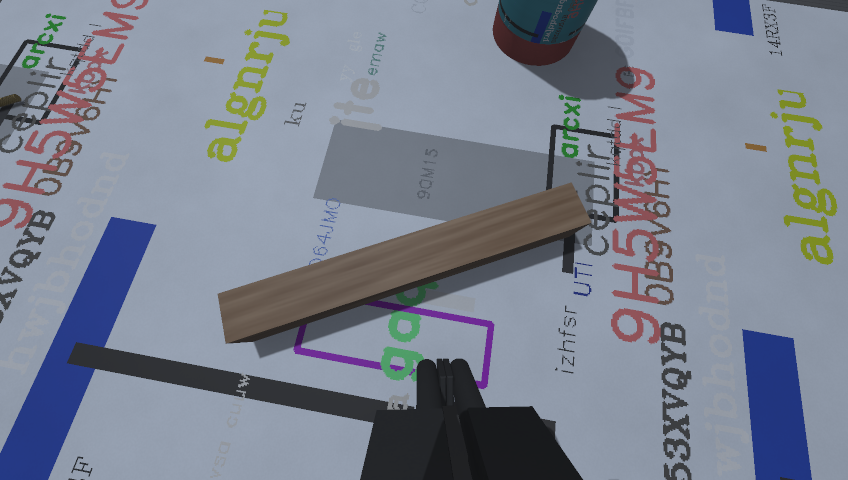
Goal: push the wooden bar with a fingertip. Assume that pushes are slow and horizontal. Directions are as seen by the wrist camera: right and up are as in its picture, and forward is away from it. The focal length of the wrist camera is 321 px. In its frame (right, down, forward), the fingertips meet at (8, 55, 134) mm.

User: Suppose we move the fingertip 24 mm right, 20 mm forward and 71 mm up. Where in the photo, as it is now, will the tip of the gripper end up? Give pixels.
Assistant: (489, 207)

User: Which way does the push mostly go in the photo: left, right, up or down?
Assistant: up

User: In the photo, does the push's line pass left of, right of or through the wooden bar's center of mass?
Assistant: Right of it

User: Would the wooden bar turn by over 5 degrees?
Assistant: Yes.
